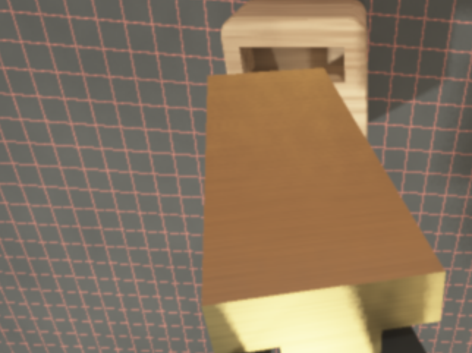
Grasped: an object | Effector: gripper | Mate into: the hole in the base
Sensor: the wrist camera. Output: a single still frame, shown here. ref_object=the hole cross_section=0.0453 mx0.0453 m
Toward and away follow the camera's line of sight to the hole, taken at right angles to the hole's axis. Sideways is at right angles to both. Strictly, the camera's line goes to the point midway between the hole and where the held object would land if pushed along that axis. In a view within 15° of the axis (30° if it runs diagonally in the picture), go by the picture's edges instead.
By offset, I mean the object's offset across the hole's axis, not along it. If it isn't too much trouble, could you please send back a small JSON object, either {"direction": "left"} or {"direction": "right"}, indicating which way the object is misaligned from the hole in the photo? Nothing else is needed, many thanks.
{"direction": "left"}

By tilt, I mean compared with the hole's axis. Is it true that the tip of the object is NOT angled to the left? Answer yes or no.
no

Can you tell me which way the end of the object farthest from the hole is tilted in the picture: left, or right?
Right
